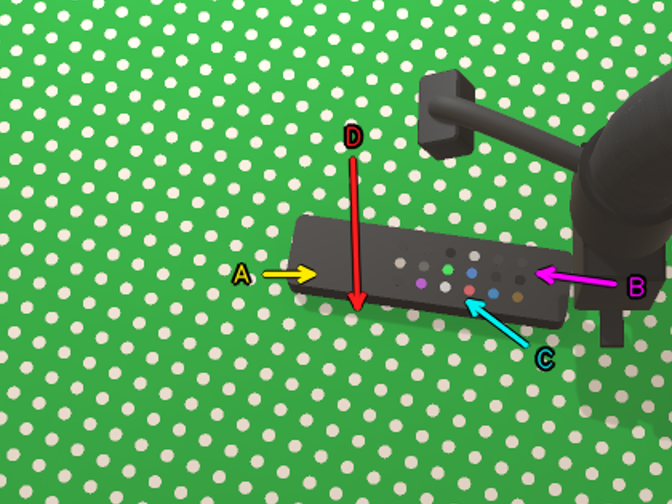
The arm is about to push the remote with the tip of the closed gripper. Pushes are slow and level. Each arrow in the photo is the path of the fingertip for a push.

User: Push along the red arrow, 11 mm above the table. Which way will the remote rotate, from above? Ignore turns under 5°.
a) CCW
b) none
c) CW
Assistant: a
